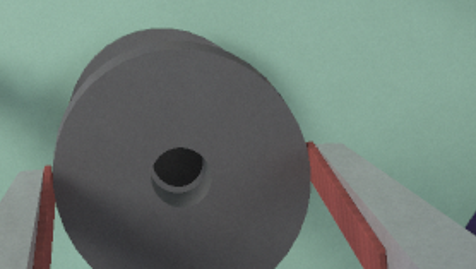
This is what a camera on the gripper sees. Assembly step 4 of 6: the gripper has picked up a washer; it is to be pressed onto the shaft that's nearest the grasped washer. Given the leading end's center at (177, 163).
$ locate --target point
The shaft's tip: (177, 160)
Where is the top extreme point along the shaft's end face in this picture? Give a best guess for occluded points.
(176, 133)
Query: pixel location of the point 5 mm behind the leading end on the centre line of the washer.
(181, 177)
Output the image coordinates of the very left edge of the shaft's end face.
(151, 159)
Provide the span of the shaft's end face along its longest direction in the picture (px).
54 px
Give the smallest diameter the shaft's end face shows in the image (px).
50 px
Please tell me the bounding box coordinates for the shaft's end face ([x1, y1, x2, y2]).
[152, 133, 202, 186]
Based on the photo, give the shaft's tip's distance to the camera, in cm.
15.7 cm
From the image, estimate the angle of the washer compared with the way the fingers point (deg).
0°
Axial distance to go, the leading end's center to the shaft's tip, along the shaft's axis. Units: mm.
Can't tell exactly when looking along the axis: roughly 0 to 14 mm. A look from the side would settle it.
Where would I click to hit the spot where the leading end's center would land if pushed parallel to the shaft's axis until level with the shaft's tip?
(175, 158)
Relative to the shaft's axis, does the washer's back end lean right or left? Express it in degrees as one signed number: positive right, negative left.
1
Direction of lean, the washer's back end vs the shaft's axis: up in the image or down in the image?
down
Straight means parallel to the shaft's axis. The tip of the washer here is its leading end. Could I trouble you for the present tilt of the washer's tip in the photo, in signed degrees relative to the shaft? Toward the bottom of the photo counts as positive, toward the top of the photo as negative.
-11°
